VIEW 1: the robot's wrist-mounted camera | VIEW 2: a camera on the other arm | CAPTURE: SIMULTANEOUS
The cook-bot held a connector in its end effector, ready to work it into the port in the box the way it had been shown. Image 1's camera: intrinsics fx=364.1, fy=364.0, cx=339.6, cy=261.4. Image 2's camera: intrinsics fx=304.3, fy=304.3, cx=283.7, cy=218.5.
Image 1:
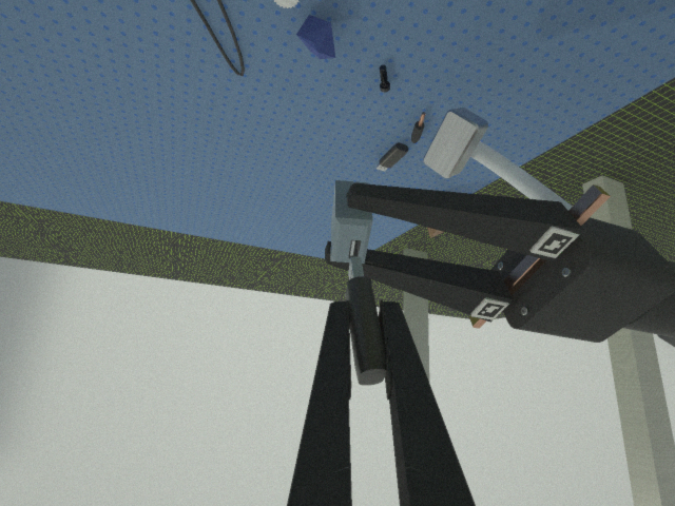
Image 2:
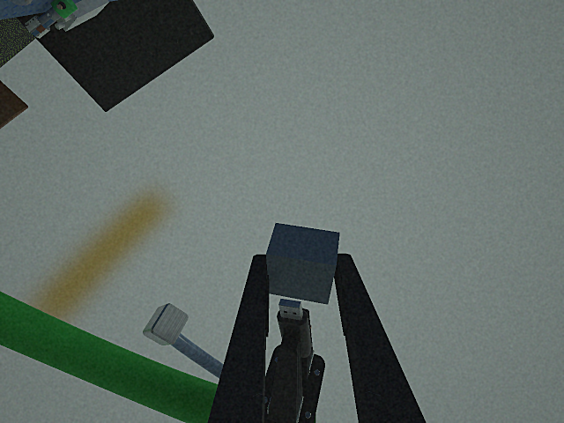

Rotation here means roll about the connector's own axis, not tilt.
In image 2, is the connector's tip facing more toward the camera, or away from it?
Toward

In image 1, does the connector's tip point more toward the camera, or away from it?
Away
